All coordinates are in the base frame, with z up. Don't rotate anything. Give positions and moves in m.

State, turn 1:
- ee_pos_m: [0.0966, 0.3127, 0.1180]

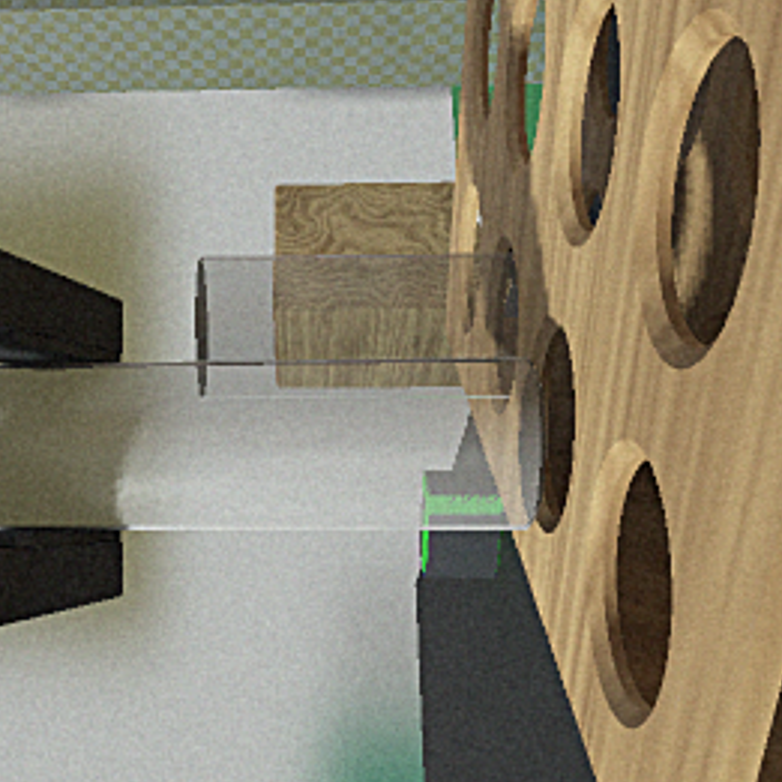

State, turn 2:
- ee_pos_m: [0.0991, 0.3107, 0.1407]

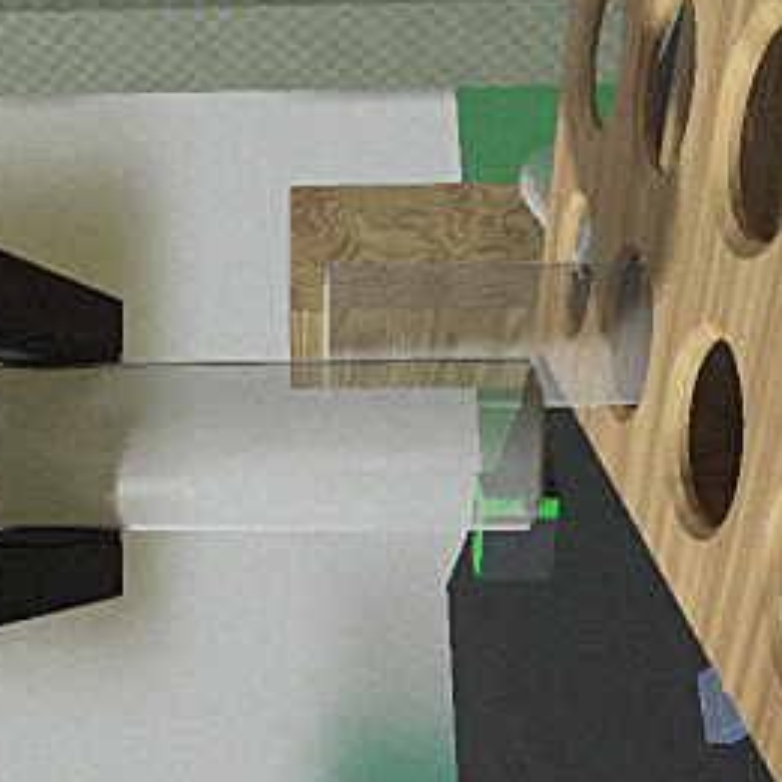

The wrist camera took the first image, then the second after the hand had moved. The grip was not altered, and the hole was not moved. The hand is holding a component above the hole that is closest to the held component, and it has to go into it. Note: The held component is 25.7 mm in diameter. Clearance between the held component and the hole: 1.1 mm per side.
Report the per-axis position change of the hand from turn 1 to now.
[0.0025, -0.0020, 0.0227]
